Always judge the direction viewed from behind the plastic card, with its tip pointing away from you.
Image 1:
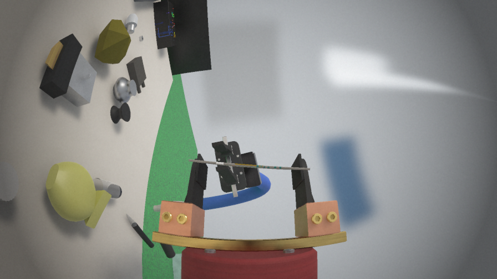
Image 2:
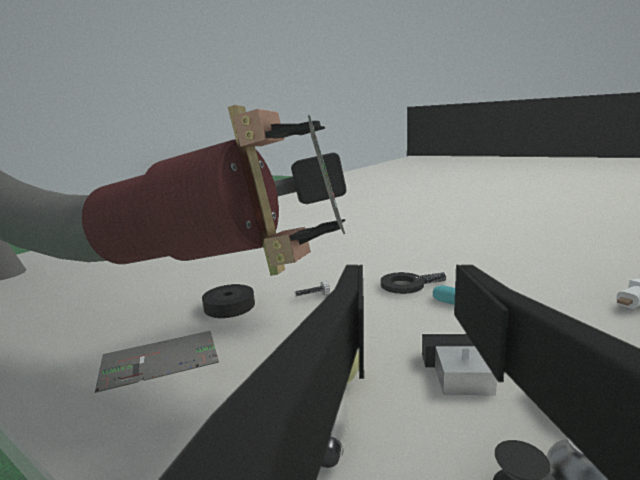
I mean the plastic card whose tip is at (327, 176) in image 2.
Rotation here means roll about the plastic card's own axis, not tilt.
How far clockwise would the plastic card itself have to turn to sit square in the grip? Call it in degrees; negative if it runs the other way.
-4

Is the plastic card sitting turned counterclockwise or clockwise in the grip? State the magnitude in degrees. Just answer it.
clockwise, 4°
